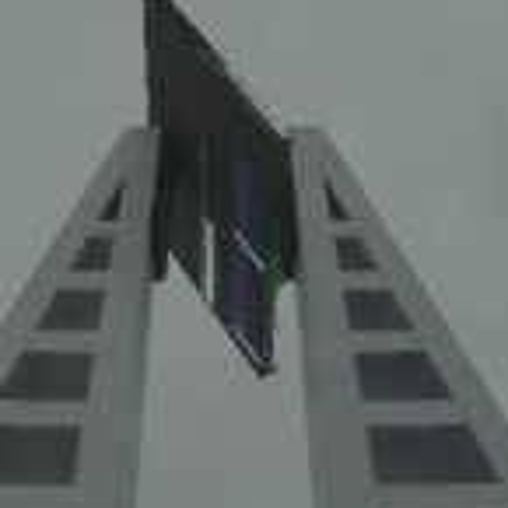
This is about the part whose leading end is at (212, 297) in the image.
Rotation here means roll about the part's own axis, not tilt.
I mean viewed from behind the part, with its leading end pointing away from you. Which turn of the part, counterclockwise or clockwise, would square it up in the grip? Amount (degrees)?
29° clockwise
